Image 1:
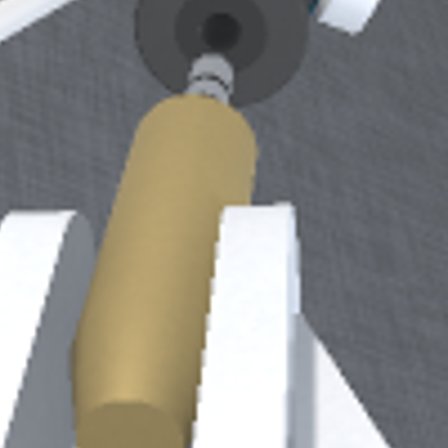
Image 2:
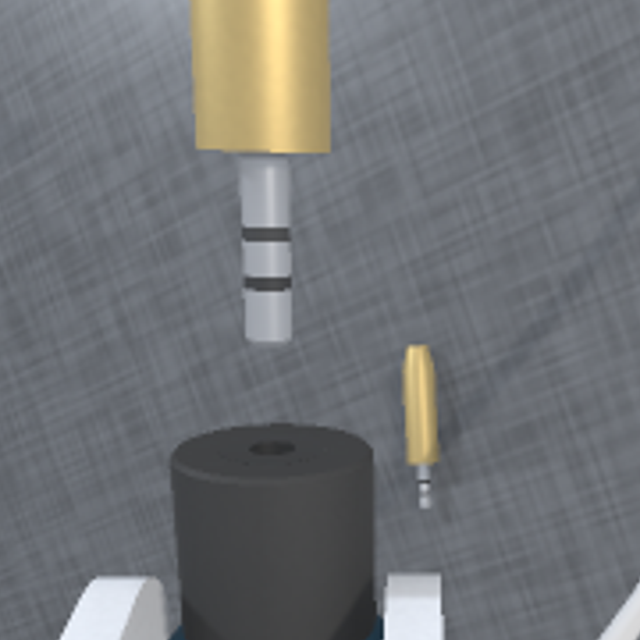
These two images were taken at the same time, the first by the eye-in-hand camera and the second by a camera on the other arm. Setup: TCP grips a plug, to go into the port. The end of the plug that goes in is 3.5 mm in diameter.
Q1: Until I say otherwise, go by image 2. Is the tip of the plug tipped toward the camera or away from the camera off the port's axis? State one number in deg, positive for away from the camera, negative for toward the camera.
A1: -1
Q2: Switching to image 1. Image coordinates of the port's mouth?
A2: x=221, y=32
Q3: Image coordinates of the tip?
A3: x=212, y=70
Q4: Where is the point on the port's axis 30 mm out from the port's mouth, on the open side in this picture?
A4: x=191, y=198
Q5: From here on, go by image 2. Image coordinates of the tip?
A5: x=269, y=344
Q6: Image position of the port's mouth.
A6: x=272, y=448
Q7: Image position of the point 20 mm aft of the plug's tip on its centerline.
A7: x=261, y=59
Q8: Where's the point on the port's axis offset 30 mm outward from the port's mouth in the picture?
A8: x=253, y=32
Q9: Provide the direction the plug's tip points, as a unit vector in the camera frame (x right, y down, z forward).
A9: [-0.03, 0.94, 0.34]
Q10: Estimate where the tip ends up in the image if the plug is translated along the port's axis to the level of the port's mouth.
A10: x=274, y=448
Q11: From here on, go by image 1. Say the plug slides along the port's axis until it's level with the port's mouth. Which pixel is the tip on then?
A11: x=219, y=31
